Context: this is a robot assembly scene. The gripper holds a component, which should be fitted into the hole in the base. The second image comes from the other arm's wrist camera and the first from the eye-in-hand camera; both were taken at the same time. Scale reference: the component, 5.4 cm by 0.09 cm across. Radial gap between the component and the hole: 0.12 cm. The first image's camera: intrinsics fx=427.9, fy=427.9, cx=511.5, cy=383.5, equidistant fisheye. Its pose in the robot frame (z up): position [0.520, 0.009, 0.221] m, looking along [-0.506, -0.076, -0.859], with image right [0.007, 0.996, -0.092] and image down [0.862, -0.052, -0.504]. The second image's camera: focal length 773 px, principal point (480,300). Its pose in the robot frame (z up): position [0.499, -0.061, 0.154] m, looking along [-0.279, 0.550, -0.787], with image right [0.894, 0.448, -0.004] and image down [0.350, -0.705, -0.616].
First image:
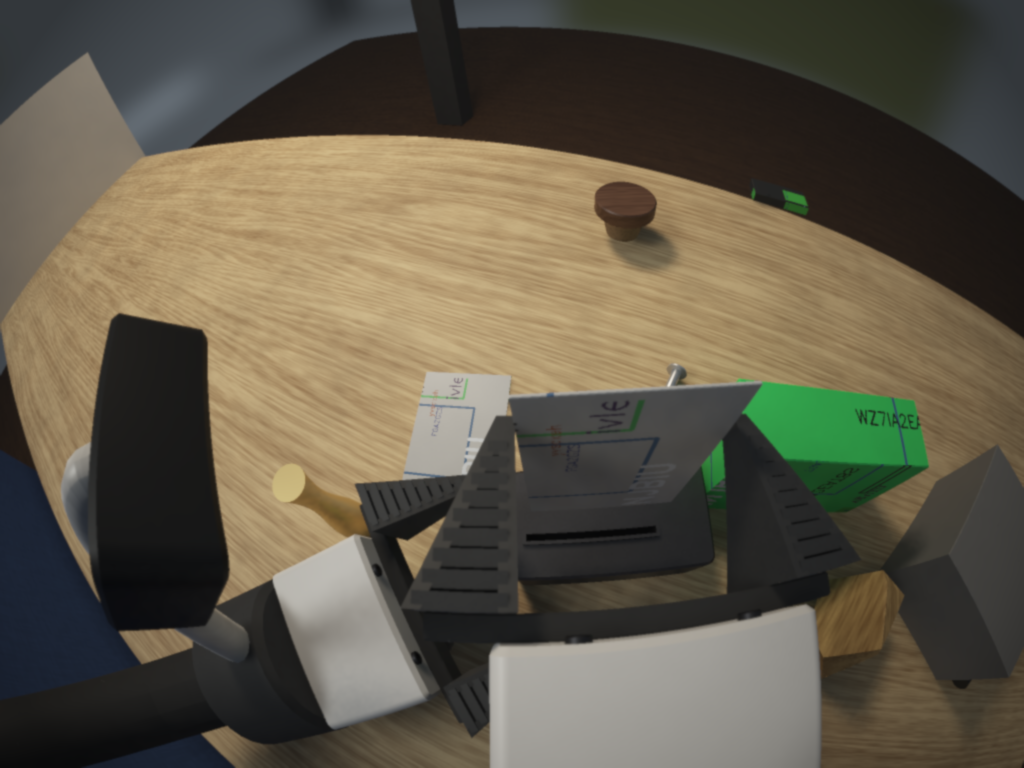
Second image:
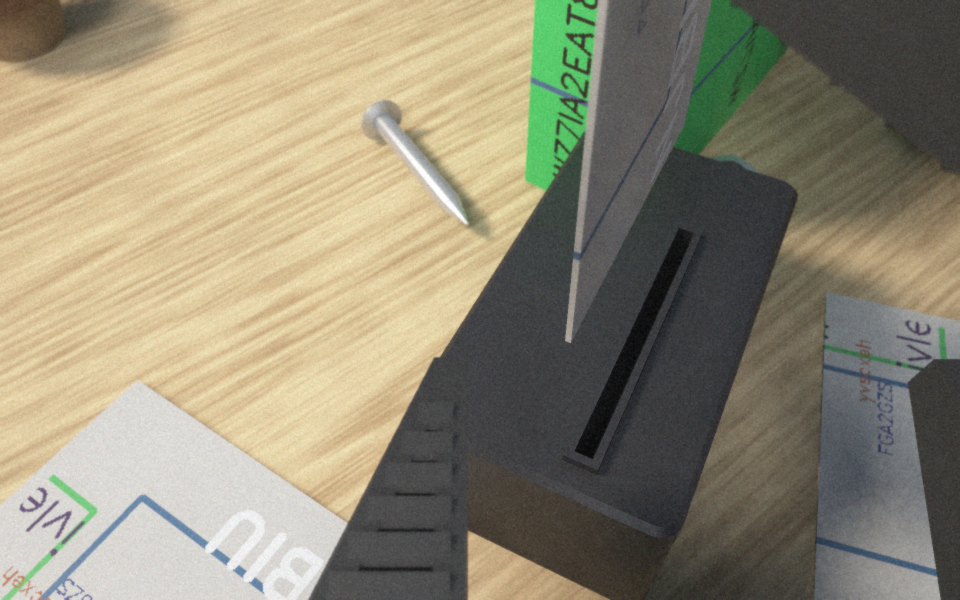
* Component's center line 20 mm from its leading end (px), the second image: (648,124)
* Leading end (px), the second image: (631,221)
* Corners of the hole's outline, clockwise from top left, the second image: (678,227), (694,232), (592,459), (574,451)
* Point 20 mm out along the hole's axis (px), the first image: (596,525)
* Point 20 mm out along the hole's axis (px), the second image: (660,259)
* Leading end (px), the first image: (602,506)
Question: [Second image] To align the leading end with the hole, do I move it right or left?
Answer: Right
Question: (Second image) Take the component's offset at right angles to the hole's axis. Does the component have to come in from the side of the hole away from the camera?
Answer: Yes
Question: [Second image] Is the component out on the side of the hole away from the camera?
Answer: Yes
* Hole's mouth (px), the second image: (640,330)
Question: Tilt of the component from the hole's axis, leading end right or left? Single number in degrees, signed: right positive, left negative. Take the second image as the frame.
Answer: 1.5
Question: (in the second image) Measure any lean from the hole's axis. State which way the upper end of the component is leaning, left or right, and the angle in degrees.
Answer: Left, 1.5 degrees
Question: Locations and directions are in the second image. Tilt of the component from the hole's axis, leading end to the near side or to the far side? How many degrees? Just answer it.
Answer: Near side, 0.3°
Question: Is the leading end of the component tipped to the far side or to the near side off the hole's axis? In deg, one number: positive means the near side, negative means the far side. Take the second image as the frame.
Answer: 0.3
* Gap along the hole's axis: 23.7 mm
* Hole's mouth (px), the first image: (592,534)
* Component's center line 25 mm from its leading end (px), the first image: (610,486)
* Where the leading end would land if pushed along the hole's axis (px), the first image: (596,519)
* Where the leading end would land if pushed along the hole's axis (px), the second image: (612,309)
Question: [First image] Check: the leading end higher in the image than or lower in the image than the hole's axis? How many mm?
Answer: Higher, 6.4 mm
